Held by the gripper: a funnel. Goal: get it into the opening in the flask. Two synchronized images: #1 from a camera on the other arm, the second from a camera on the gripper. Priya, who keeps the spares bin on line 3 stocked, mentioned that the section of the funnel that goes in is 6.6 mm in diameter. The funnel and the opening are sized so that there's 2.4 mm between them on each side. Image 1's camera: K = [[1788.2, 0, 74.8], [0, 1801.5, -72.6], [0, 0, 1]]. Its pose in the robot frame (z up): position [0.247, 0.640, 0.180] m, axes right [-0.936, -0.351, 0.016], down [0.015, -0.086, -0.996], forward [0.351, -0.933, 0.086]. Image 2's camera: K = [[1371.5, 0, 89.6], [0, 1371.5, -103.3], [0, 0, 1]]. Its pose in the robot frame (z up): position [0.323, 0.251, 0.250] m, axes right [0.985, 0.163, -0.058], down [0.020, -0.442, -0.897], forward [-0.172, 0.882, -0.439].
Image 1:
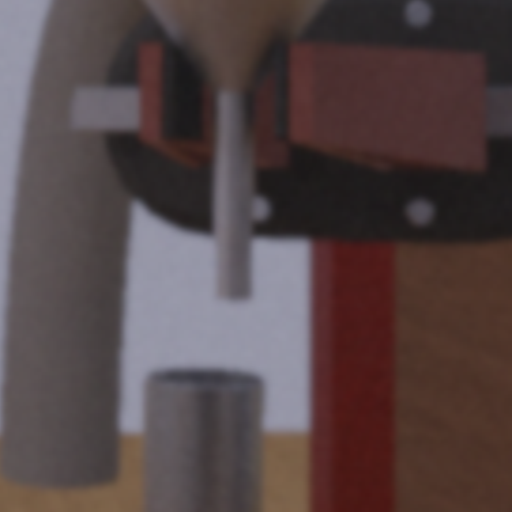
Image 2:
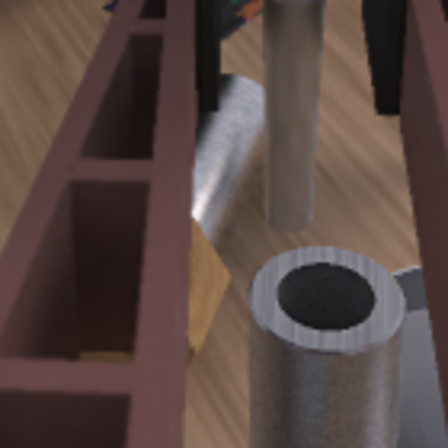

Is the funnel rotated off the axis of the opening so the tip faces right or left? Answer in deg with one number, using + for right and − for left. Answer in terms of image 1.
0
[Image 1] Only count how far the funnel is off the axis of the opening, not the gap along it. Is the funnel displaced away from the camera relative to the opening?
No
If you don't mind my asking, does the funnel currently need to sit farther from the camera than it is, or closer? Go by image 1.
farther
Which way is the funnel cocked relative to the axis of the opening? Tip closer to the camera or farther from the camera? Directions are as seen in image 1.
closer
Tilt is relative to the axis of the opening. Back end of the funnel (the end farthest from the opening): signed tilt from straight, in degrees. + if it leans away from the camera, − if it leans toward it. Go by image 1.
2°
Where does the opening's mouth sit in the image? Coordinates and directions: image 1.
(204, 376)
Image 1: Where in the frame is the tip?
(233, 299)
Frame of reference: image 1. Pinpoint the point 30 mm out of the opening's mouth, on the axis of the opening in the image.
(206, 174)
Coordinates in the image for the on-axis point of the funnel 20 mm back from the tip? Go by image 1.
(234, 164)
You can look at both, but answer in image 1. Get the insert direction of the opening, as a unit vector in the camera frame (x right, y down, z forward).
[-0.02, 1.00, -0.09]
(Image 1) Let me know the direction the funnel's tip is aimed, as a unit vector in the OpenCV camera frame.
[-0.01, 0.99, -0.12]
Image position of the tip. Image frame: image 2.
(288, 217)
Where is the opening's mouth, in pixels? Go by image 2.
(325, 296)
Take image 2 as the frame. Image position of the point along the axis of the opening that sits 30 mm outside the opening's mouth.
(330, 81)
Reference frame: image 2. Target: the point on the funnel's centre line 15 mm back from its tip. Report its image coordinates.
(291, 110)
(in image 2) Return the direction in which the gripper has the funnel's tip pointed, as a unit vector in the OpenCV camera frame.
[0.05, 0.88, 0.47]
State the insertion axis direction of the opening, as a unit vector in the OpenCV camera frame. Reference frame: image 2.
[0.06, 0.90, 0.44]
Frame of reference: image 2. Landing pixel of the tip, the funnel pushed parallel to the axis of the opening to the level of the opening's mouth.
(287, 295)
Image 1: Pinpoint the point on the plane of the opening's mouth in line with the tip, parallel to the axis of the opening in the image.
(233, 378)
